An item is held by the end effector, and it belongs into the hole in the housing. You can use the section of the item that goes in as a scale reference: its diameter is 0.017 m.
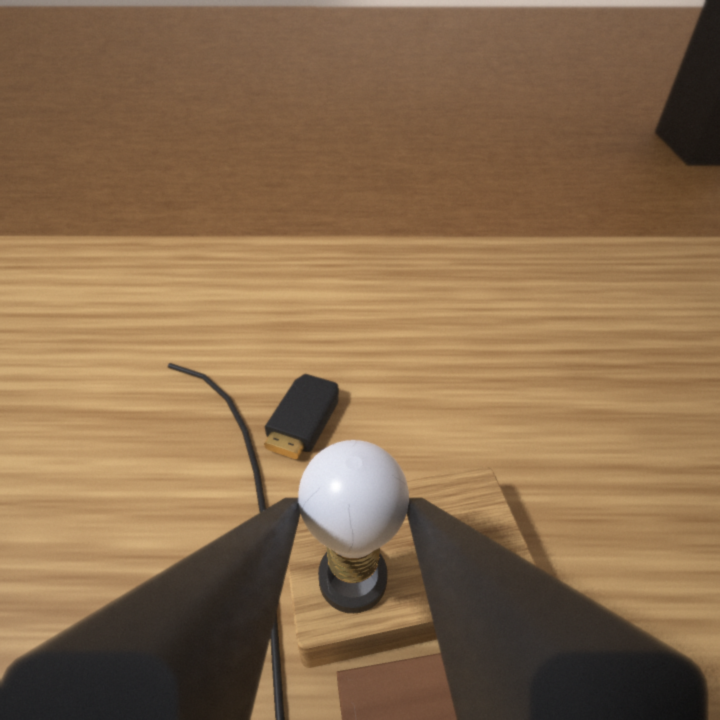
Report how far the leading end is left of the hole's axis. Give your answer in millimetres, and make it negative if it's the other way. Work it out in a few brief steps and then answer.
Leading end at [353, 559], hole at [352, 571]
Gap along the axis ≈ 18.0 mm
Pushed straight in, it lands at [353, 582]
Its miss has a component of 0.5 px right
Scale that way ≈ 2.86 px/mm
Offset = 0.5 / 2.86 = 0.2 mm
Answer: -0.2

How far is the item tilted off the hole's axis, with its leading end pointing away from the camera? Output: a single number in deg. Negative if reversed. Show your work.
Leading end at [353, 559]
50 mm back along its center line: [353, 465]
If it were straight, that would be at [353, 471]
The difference has a component of 5.5 px farther from the camera
At about 3.25 px/mm, that's 5.5 / 3.25 = 1.7 mm
Its top leans asin(1.7 / 50) = 2° that way, so its leading end points closer to the camera
Answer: -2

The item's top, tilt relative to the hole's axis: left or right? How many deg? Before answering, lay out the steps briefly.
Leading end at [353, 559]
50 mm back along its center line: [353, 465]
If it were straight, that would be at [353, 471]
The difference has a component of 0.6 px right
At about 3.85 px/mm, that's 0.6 / 3.85 = 0.2 mm
Its top leans asin(0.2 / 50) = 0° that way
Answer: 0°

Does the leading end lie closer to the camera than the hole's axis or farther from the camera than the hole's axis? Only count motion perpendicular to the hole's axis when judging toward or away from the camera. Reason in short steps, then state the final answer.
Leading end at [353, 559], hole at [352, 571]
Gap along the axis ≈ 18.0 mm
Pushed straight in, it lands at [353, 582]
Its miss has a component of 10.8 px closer to the camera
Scale that way ≈ 2.83 px/mm
Offset = 10.8 / 2.83 = 3.8 mm
Answer: Closer

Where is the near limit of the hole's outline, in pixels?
[352, 597]

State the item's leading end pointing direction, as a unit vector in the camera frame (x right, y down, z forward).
[0.00, 0.74, 0.68]
